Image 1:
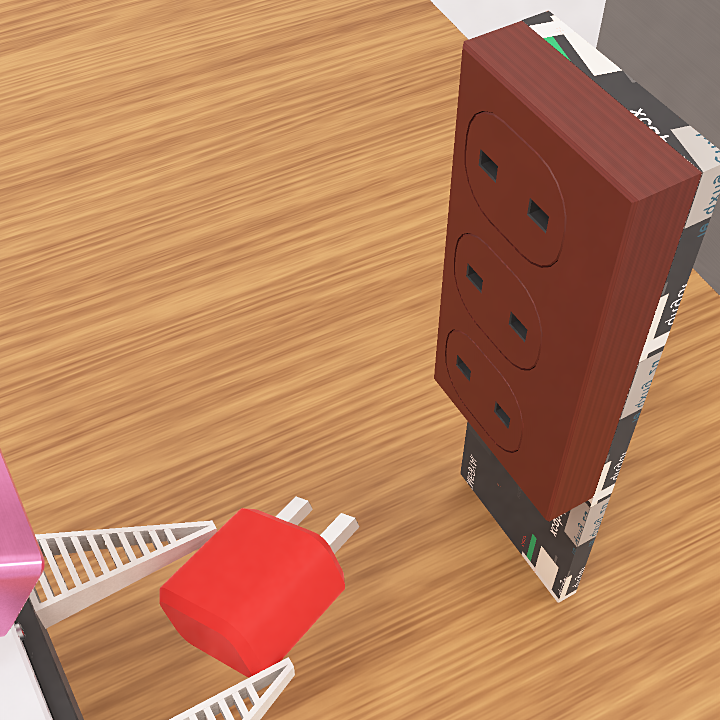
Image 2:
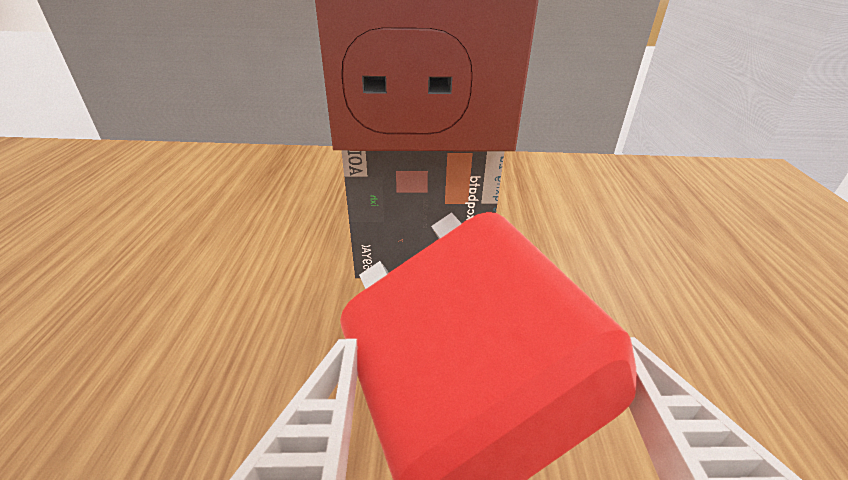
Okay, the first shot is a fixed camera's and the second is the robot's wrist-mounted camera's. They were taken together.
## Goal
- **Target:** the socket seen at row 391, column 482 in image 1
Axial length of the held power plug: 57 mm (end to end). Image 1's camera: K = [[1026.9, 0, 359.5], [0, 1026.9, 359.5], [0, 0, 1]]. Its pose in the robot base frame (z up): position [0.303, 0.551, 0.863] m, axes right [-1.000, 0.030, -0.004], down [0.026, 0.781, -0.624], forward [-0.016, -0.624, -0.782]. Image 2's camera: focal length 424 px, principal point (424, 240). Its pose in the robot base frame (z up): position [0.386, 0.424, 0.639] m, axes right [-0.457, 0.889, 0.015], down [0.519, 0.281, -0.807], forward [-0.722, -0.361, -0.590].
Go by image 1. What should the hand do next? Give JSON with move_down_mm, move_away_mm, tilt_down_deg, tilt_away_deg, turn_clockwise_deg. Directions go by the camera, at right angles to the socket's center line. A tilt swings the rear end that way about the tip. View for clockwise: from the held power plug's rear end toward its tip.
{"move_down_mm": -12.2, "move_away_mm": -20.9, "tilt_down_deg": -18, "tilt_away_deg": 12, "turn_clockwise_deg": 27}

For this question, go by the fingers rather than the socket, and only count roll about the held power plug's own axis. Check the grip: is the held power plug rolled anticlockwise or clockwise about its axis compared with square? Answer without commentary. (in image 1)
Anticlockwise
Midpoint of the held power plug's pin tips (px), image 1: (327, 510)
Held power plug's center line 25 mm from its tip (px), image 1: (276, 564)
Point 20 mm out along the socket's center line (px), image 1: (430, 416)
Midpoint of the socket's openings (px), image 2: (407, 84)
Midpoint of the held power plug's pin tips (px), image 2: (408, 247)
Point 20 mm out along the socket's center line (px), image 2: (406, 104)
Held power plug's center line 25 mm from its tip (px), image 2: (449, 311)
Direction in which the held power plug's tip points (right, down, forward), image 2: [-0.38, -0.53, 0.76]
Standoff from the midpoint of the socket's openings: 58.4 mm
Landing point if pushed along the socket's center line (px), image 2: (409, 151)
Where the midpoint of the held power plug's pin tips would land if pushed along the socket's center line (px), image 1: (477, 434)
